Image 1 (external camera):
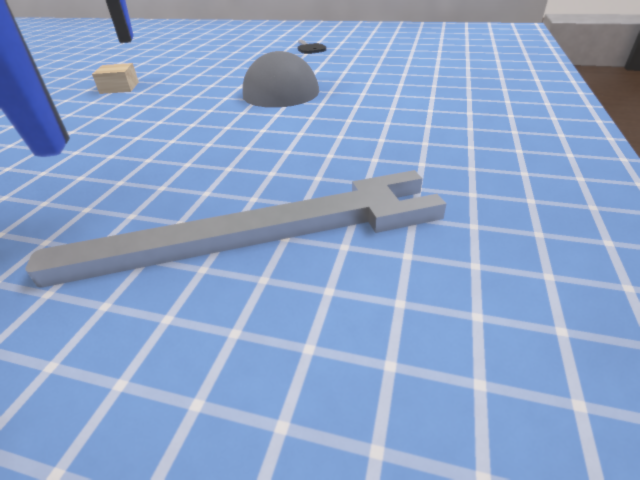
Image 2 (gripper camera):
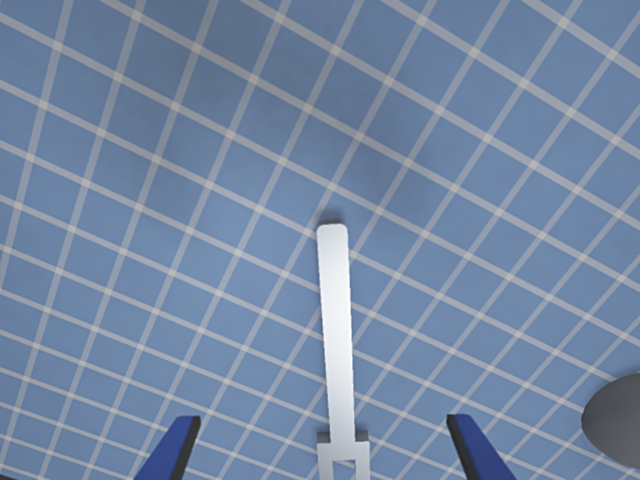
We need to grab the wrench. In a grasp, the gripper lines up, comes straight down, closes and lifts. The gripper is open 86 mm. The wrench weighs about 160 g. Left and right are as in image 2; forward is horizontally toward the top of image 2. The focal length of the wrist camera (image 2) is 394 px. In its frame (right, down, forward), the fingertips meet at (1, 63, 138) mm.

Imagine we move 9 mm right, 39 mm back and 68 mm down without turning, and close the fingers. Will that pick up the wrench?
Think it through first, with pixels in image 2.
Open fingertips: (259, 376) and (416, 375)
Their height above the table: 3 mm
Way in: clear.
The fingers overlap it by 5 mm from their tips.
Width at the pads: 13 mm
Once gripped, the pads press on it head-on.
Weight: about 160 g
Center of mass: (339, 377), 1 mm horizontally from the middle of where it's gripped
The pads can hold that.
Answer: Yes.

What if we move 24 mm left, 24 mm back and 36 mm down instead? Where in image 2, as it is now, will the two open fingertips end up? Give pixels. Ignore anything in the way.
(176, 396) and (363, 395)

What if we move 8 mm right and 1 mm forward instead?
(223, 417) and (468, 415)

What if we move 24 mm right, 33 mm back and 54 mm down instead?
(286, 385) and (454, 384)

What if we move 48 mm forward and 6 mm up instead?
(177, 309) and (471, 307)

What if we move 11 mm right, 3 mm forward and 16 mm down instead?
(241, 381) and (464, 379)

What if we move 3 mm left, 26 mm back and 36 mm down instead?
(223, 399) and (409, 398)

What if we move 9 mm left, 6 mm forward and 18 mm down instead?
(188, 370) and (410, 369)

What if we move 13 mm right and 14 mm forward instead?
(236, 387) and (490, 386)
